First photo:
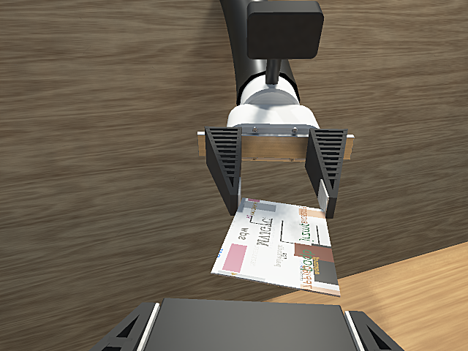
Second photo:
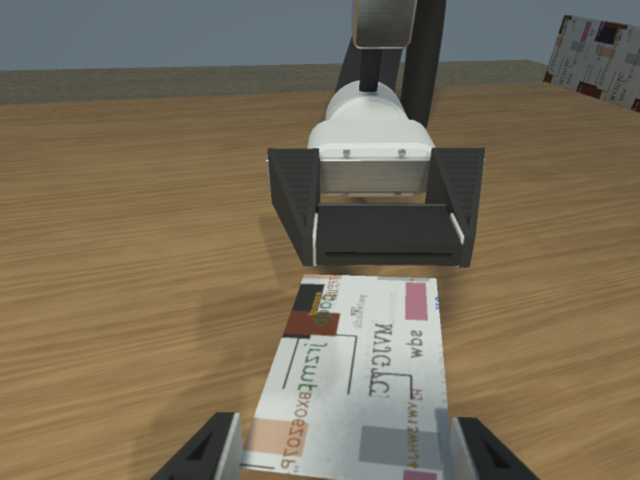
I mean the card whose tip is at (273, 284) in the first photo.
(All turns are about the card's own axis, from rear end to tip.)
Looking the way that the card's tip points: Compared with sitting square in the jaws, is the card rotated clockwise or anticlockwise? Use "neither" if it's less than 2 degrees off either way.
Anticlockwise
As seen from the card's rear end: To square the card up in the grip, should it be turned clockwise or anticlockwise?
Clockwise
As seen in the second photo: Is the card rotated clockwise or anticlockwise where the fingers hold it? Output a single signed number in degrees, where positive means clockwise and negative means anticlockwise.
-4
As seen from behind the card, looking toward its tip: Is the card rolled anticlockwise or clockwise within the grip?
Anticlockwise
